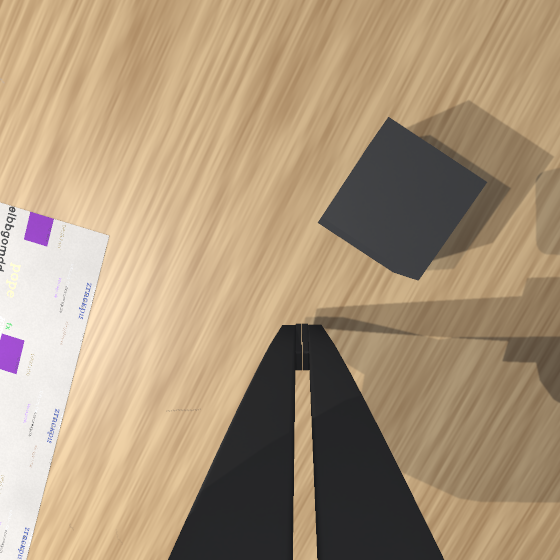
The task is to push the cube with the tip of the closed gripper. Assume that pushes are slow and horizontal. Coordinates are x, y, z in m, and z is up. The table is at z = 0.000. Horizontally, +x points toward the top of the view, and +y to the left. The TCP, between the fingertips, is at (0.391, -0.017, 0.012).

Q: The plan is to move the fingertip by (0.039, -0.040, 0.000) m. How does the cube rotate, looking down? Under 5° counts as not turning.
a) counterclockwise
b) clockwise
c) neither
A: a

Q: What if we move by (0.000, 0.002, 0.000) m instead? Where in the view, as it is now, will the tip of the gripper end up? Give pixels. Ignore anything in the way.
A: (296, 331)
